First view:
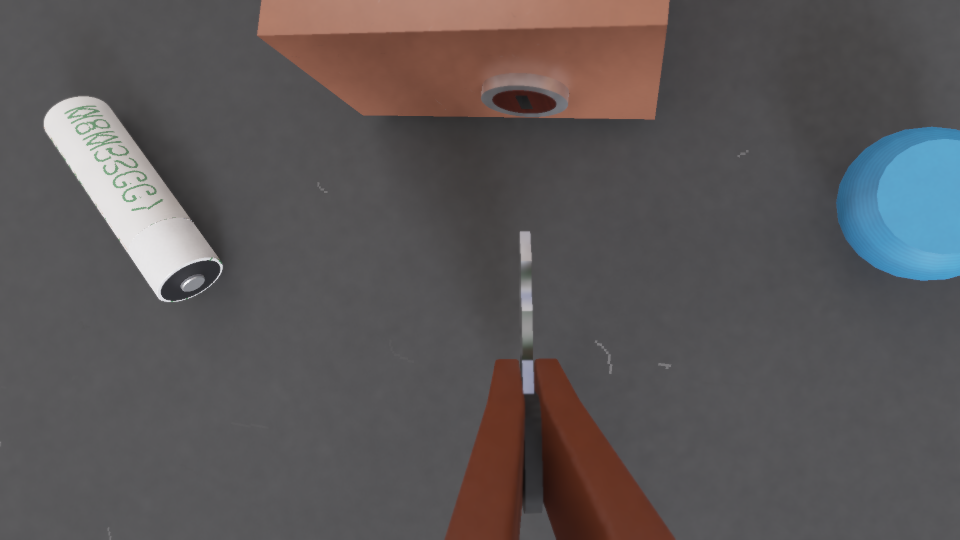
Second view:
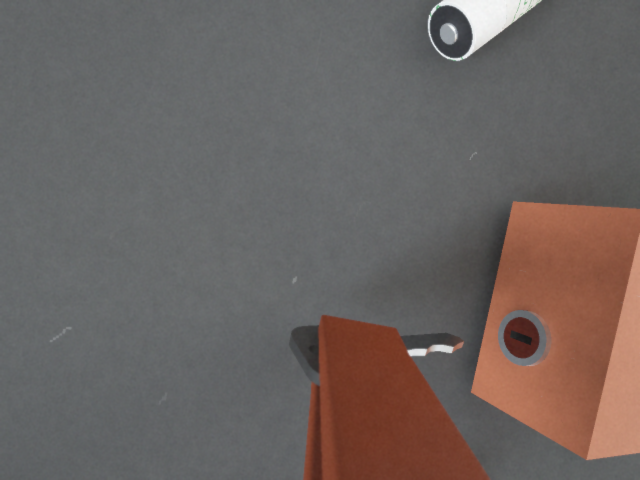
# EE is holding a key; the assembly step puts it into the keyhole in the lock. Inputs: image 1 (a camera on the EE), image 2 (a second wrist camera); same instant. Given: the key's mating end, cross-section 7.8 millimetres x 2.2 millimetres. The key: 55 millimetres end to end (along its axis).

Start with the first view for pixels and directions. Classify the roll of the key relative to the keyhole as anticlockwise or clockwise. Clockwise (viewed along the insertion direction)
clockwise

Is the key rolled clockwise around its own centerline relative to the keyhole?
yes

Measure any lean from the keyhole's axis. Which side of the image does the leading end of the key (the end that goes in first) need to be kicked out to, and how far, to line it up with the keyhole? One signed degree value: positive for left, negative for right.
-6°

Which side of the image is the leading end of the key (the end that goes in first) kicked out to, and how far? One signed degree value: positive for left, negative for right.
6°

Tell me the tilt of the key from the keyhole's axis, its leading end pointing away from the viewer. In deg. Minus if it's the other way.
1

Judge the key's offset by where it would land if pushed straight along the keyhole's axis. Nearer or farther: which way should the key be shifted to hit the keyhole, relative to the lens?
Farther

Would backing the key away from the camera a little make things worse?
No

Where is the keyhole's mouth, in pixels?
(524, 102)

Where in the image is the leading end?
(524, 232)

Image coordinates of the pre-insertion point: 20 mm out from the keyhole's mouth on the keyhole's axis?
(515, 194)

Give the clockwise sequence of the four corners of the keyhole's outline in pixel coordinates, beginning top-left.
(514, 95), (526, 95), (533, 109), (521, 109)

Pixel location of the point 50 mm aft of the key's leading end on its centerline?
(528, 477)

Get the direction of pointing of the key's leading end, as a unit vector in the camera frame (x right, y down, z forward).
[-0.01, -1.00, 0.08]

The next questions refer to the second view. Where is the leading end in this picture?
(460, 342)

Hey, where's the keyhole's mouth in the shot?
(520, 337)

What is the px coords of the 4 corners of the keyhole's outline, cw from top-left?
(511, 330), (532, 337), (530, 345), (509, 337)

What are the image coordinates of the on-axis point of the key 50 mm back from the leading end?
(316, 354)

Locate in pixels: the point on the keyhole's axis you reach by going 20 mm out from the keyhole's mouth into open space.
(479, 334)

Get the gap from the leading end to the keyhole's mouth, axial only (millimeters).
28 mm

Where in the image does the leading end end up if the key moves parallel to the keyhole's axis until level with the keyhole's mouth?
(519, 345)

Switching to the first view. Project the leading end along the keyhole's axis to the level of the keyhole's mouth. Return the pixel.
(537, 102)

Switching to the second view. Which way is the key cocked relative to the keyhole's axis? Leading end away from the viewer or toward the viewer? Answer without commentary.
toward
